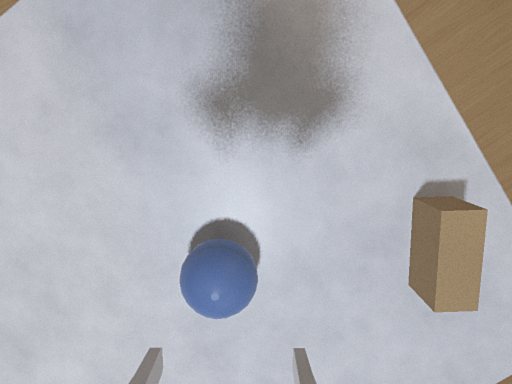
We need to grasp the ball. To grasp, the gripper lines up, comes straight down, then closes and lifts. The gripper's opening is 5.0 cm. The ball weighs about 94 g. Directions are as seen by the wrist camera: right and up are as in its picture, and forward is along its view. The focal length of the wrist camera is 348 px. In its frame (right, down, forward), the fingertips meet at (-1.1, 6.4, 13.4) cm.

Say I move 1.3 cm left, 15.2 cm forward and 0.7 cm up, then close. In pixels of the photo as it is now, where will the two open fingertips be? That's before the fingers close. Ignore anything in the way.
(196, 260) and (257, 260)

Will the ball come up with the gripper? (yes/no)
no

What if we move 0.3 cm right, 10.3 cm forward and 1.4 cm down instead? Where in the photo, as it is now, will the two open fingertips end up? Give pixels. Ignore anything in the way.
(208, 306) and (281, 306)

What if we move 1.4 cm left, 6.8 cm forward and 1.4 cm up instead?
(169, 277) and (255, 278)
